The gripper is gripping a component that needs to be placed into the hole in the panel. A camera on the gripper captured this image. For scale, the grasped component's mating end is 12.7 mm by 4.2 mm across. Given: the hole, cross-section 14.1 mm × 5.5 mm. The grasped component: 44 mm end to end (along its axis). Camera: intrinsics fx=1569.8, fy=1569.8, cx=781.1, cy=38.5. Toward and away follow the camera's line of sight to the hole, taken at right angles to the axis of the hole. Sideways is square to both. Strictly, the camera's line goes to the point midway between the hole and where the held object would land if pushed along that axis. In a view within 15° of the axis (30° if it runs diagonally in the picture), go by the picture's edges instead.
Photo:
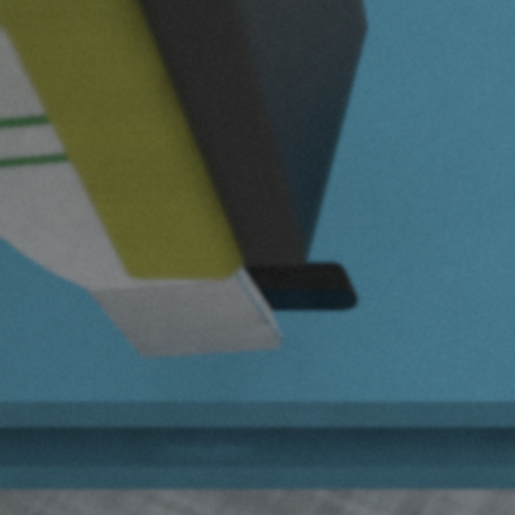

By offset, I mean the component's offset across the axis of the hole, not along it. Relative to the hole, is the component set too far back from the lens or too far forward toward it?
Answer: Too far forward toward the lens, 6.1 mm.
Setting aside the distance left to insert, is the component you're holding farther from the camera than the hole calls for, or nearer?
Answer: Nearer
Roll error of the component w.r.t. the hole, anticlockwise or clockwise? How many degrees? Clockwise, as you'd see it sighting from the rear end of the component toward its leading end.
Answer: 0°
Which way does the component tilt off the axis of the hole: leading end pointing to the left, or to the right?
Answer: right
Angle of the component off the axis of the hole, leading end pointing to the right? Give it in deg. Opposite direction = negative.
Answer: +7
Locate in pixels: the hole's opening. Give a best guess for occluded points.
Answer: [286, 286]
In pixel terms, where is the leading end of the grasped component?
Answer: [218, 333]
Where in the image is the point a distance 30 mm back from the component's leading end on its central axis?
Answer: [55, 110]
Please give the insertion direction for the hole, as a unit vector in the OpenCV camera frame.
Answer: [0.00, 0.70, 0.71]
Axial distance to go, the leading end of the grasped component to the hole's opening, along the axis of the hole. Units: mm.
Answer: 5.3 mm
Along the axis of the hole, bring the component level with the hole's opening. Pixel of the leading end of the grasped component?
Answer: [233, 366]
